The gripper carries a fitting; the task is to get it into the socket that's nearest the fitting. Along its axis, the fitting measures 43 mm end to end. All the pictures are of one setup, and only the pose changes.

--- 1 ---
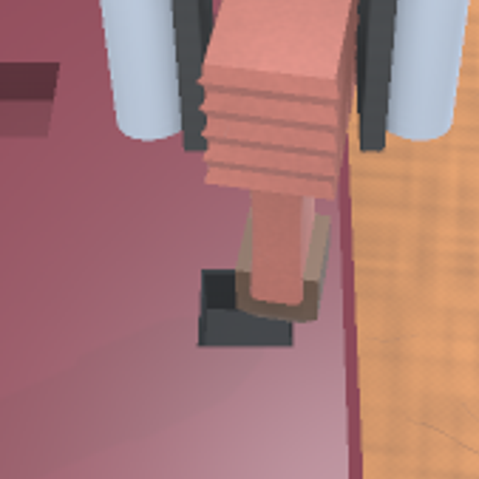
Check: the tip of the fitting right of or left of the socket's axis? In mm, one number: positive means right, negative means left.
+4.1
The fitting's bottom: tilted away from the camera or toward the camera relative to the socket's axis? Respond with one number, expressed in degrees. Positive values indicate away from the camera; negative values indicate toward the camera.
0
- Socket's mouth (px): (246, 307)

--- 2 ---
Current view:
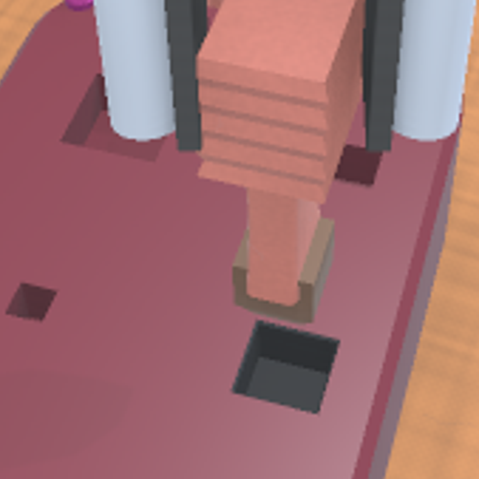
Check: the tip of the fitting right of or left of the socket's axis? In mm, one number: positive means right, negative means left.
-0.3
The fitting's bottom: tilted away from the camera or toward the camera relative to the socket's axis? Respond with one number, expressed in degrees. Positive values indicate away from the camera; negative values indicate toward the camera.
0
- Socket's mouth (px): (286, 365)

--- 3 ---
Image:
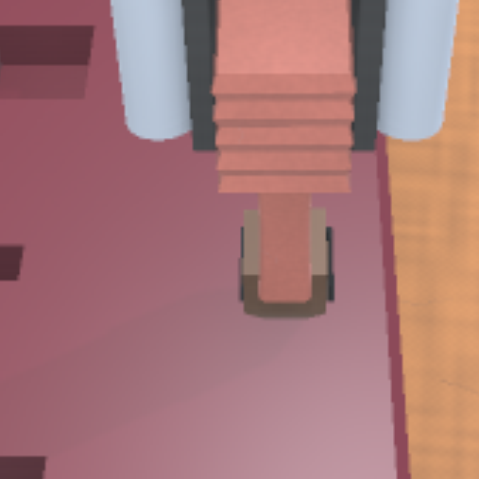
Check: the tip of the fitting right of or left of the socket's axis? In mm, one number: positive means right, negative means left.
-0.1
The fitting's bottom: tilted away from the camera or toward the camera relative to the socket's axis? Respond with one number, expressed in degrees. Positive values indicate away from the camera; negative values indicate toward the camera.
0
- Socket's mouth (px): (286, 263)

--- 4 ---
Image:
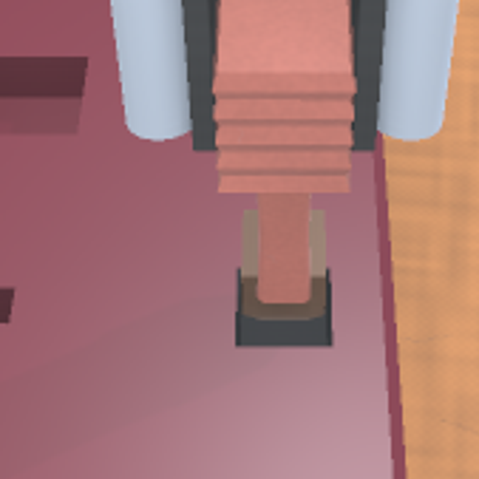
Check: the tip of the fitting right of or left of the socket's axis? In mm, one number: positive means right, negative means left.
0.0
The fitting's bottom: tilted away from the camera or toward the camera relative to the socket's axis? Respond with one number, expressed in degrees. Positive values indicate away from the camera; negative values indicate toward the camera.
0
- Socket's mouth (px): (283, 306)

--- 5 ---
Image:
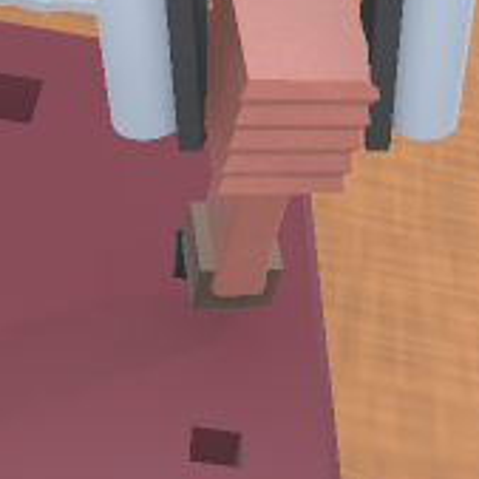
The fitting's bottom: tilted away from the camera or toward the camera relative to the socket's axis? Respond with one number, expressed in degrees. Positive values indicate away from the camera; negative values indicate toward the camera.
+22
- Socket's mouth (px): (219, 258)

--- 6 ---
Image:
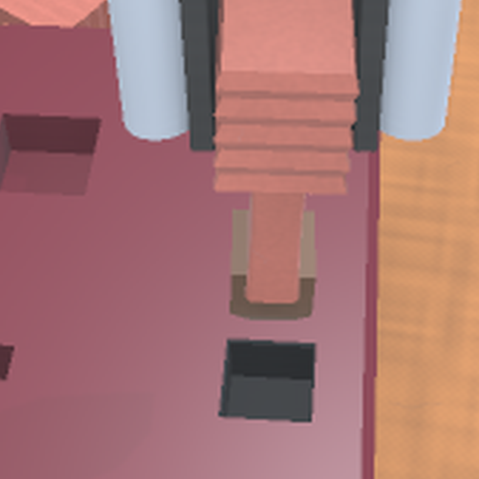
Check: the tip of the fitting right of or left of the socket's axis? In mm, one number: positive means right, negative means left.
+0.3
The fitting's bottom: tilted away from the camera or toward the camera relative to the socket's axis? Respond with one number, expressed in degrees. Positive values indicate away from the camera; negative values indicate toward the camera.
0
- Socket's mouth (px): (268, 379)

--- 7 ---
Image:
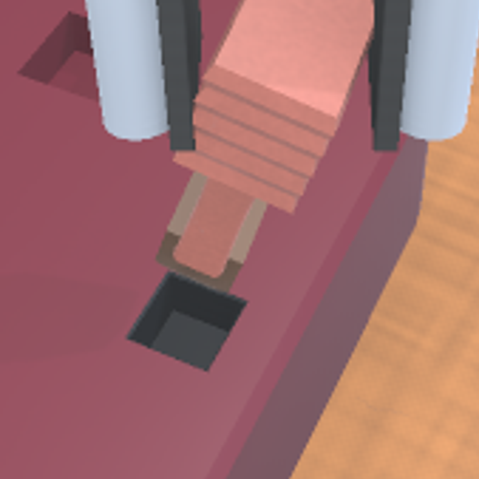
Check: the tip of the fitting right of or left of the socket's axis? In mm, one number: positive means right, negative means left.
+1.8
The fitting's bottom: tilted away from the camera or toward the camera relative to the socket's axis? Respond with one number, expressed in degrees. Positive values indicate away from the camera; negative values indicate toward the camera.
+10
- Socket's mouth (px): (187, 319)

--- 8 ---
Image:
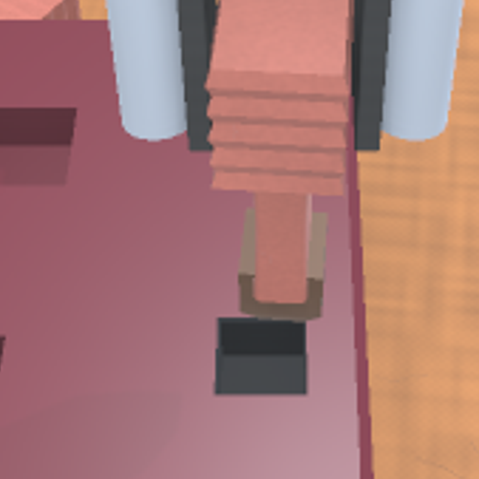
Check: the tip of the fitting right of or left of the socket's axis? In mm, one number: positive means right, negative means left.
+2.6
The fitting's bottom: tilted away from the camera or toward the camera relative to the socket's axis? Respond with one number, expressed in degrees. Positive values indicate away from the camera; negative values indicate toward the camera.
0
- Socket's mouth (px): (261, 355)
